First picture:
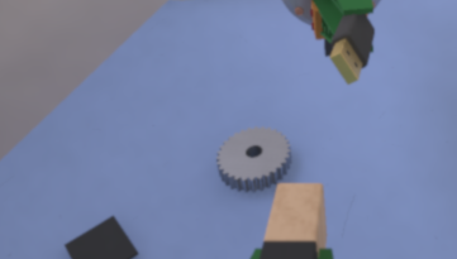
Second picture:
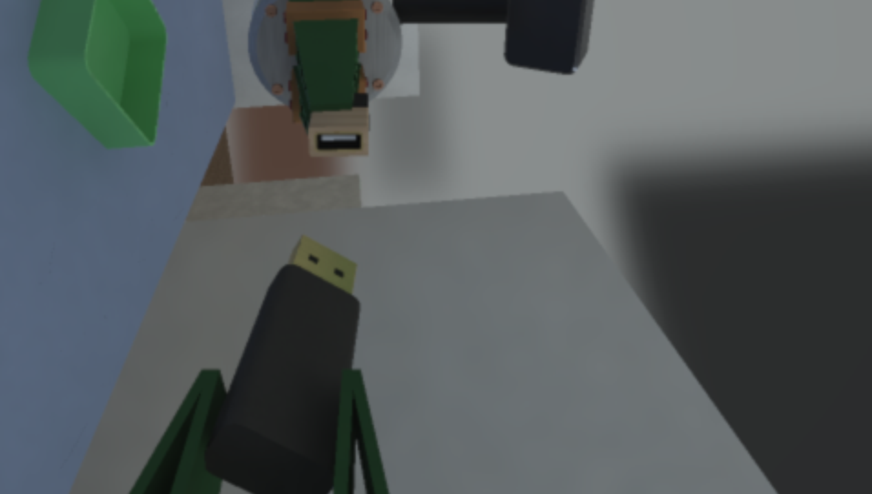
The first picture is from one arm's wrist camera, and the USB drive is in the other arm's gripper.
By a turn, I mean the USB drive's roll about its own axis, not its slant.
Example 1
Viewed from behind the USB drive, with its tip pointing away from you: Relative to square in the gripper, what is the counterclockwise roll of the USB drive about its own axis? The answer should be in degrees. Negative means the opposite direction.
-31

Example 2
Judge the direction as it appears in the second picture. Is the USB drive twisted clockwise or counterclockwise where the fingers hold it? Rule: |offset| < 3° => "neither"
Clockwise

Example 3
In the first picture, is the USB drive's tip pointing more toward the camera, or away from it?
Toward

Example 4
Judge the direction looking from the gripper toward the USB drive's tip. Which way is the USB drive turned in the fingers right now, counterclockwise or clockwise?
Clockwise

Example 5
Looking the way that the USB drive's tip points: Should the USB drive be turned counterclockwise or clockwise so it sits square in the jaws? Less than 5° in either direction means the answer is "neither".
Counterclockwise
